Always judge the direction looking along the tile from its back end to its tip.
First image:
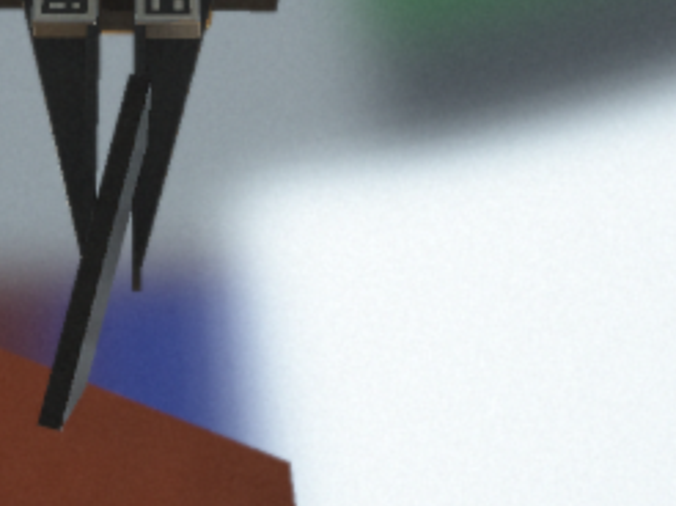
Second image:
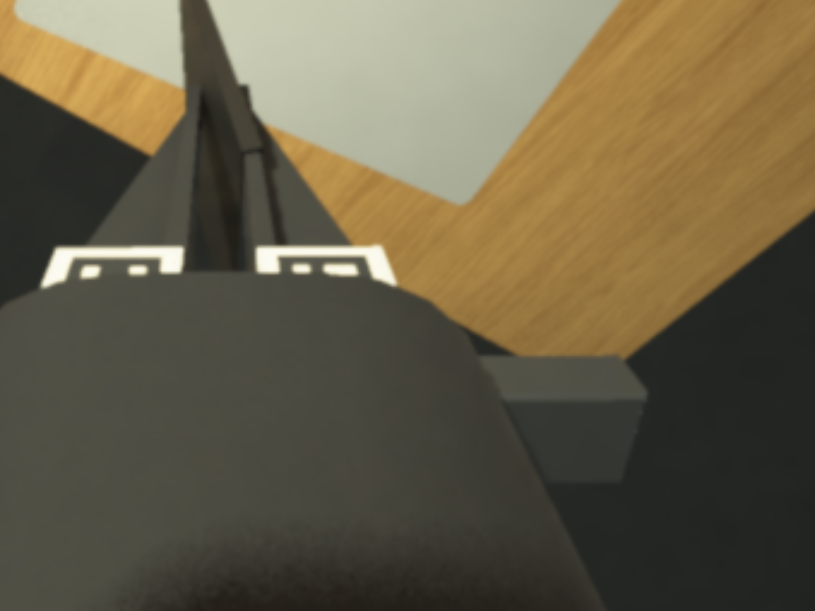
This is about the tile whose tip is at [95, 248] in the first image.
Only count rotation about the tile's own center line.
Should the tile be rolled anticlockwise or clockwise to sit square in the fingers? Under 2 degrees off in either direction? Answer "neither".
Clockwise
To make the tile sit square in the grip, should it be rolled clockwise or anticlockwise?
Clockwise
